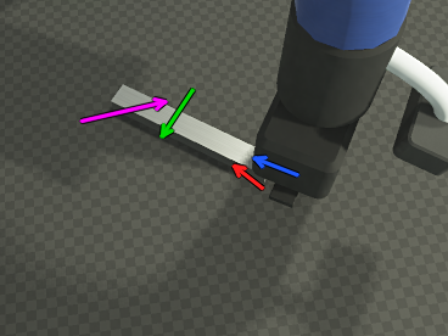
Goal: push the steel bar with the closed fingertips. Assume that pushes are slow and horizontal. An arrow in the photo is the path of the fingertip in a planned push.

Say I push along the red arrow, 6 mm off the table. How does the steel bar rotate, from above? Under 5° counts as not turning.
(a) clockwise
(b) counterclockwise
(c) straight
c
